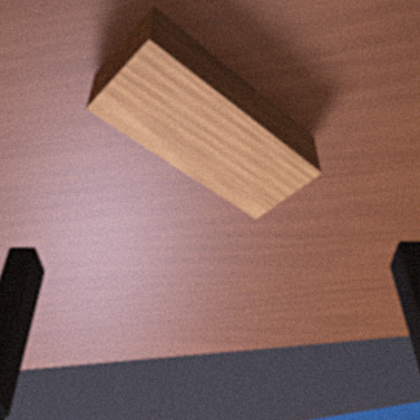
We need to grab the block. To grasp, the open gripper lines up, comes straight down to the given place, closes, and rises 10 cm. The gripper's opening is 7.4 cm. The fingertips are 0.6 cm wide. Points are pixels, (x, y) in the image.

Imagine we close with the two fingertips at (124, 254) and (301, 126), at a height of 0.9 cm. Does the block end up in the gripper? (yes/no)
yes
